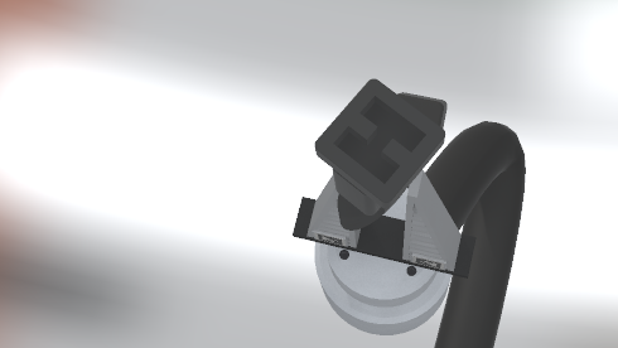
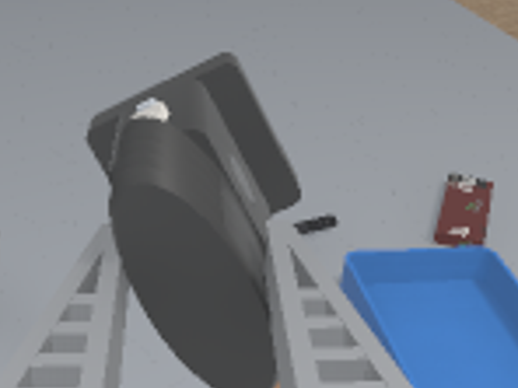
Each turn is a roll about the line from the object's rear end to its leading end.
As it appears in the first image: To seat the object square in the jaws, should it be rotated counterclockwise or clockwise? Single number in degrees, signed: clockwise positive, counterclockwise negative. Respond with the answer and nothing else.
-26
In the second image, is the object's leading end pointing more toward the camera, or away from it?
away
